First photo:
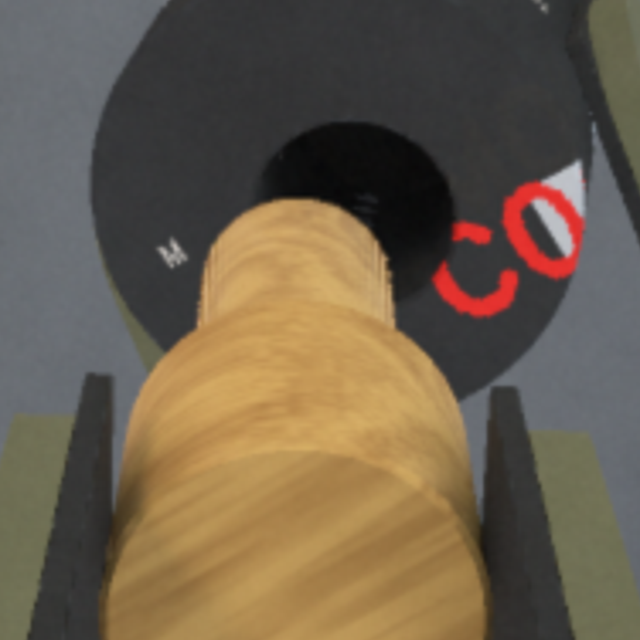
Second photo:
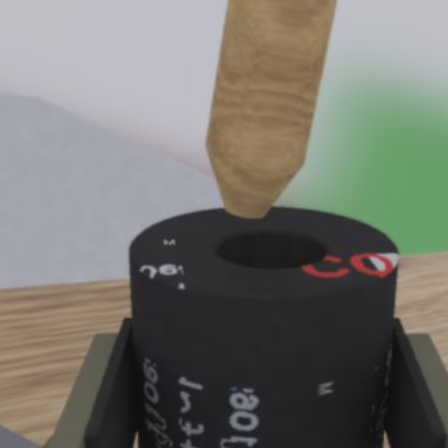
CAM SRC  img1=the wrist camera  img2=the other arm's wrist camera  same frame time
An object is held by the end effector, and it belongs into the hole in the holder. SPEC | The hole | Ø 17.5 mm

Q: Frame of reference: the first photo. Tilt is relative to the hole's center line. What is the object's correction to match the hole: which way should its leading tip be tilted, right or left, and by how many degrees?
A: Right, 6.2 degrees
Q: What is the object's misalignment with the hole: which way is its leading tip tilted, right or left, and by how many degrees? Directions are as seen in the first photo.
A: Left, 6.2 degrees
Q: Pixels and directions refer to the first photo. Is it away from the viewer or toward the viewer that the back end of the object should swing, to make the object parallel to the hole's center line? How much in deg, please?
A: 7.4° away
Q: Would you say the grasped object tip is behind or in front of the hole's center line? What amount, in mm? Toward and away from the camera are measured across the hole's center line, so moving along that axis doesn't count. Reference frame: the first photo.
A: 2.5 mm behind
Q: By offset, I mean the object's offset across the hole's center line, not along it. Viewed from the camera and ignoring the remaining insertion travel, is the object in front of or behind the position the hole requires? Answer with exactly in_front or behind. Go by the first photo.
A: behind
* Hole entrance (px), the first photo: (353, 219)
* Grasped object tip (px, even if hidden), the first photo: (296, 255)
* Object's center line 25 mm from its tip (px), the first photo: (296, 354)
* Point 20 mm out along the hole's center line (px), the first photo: (322, 311)
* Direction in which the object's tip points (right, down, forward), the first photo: [0.00, -0.38, 0.92]
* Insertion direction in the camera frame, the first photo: [0.14, -0.46, 0.88]
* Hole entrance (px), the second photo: (271, 248)
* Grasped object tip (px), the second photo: (244, 211)
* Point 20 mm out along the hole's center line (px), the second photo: (274, 120)
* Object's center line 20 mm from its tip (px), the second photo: (268, 81)
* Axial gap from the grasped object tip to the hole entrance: 5.8 mm
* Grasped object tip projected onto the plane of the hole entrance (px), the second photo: (244, 247)
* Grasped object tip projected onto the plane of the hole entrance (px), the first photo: (306, 230)
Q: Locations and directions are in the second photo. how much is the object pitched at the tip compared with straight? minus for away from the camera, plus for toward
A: +1.6°
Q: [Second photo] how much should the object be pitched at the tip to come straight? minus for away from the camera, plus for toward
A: -1.6°
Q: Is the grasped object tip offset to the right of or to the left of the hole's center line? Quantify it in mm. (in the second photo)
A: 4.3 mm left
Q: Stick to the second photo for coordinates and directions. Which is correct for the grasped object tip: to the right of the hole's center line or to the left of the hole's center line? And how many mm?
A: 4.3 mm left
